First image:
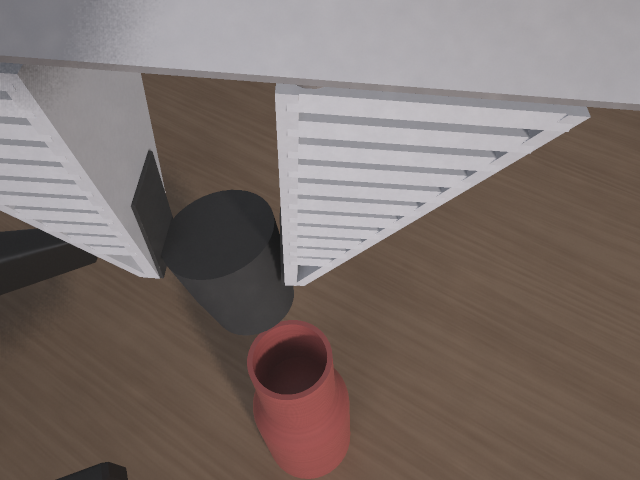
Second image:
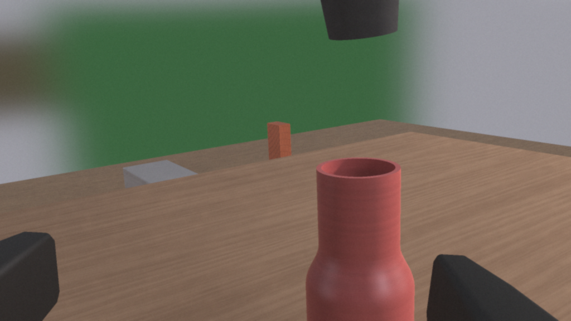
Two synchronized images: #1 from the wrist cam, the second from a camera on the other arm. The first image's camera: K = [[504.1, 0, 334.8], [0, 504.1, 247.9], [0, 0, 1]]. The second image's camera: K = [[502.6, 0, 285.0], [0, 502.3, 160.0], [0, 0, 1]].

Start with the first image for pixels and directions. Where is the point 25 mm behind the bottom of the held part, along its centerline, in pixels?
[219, 234]
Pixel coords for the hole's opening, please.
[289, 358]
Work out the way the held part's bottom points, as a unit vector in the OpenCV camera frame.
[0.17, 0.62, 0.77]
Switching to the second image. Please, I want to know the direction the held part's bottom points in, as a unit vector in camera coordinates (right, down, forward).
[0.14, 0.93, 0.34]
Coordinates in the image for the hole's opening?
[358, 167]
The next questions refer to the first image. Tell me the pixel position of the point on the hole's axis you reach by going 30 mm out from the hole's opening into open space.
[278, 312]
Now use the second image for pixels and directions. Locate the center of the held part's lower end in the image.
[362, 34]
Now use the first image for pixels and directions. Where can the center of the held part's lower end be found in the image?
[254, 299]
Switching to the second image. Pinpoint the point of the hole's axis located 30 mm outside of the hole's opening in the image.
[357, 74]
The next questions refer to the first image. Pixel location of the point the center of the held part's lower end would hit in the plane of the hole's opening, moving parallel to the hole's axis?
[275, 366]
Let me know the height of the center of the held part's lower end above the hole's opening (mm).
42.0 mm
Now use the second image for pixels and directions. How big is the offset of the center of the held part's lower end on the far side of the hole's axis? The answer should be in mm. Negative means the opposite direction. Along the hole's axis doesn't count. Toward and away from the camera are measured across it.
-4.8
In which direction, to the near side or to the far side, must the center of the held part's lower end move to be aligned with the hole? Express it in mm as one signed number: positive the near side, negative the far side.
-4.8
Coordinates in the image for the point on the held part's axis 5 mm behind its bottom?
[361, 16]
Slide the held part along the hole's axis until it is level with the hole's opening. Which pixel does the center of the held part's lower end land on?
[363, 170]
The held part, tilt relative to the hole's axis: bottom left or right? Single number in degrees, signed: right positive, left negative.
+4
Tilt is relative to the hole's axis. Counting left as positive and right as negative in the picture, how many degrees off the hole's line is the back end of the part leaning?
4°
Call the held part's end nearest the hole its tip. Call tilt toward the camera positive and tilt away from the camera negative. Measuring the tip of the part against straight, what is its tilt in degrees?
-7°
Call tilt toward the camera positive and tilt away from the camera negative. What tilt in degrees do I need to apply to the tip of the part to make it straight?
+7°
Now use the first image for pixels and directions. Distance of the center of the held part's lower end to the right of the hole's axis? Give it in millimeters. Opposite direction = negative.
-4.9
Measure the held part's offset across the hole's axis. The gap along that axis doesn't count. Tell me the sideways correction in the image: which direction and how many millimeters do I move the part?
Right, 4.9 mm
